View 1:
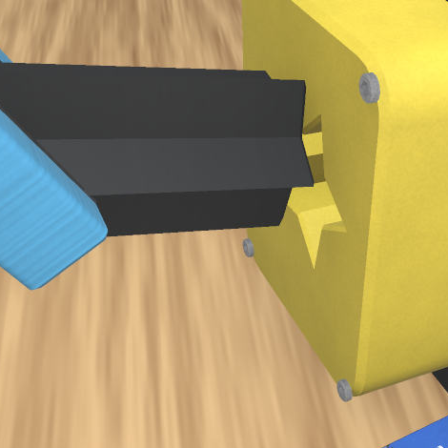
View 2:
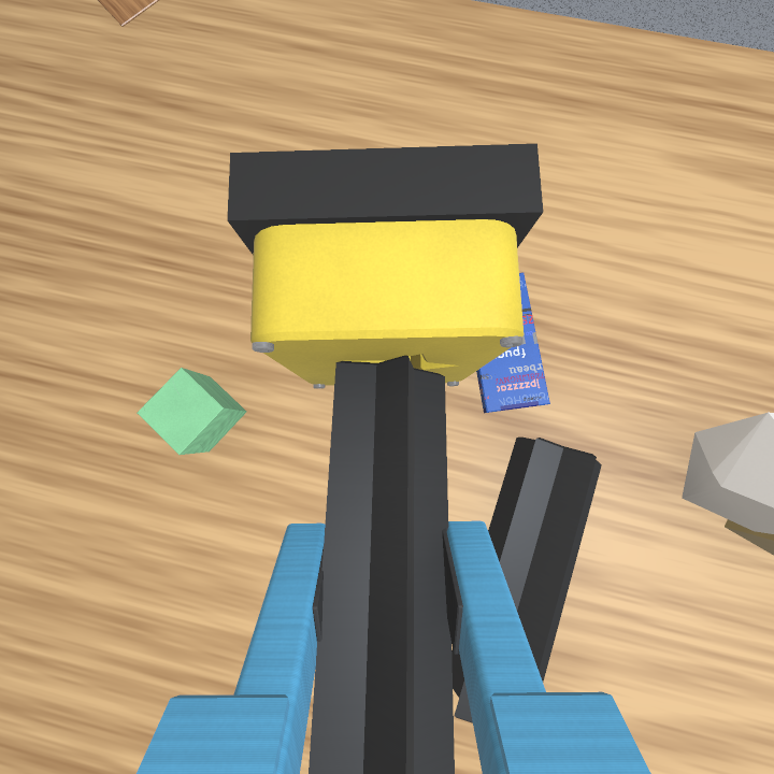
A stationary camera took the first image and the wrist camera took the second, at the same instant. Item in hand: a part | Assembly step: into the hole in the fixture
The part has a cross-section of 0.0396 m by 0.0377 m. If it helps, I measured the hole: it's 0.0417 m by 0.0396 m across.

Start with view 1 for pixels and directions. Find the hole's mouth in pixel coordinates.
(305, 182)
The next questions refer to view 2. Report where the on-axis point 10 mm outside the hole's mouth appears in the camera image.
(398, 392)
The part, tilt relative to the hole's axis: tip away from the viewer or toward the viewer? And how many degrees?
away, 9°
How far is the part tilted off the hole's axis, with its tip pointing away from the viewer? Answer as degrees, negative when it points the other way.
9
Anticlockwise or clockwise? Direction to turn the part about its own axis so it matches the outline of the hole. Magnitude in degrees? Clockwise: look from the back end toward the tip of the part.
0°
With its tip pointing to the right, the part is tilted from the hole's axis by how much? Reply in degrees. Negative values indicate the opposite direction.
2
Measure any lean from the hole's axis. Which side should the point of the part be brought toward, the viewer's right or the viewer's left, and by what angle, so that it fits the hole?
The viewer's left, 2°
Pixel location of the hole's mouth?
(397, 366)
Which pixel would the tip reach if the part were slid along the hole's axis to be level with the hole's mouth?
(386, 362)
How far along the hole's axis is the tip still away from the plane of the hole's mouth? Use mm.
3.6 mm
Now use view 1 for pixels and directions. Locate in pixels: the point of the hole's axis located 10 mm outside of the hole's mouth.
(268, 189)
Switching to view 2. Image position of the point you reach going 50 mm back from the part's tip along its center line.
(383, 519)
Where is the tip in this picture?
(387, 372)
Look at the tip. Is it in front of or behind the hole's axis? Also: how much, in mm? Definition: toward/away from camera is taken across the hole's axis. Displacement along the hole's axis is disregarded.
in front, 9.4 mm
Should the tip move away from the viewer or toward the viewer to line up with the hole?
away
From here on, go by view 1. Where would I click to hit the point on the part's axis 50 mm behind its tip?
(76, 147)
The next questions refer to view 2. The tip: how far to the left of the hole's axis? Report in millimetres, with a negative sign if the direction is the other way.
4.1
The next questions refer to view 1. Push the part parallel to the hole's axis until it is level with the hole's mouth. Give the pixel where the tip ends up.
(299, 142)
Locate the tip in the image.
(285, 144)
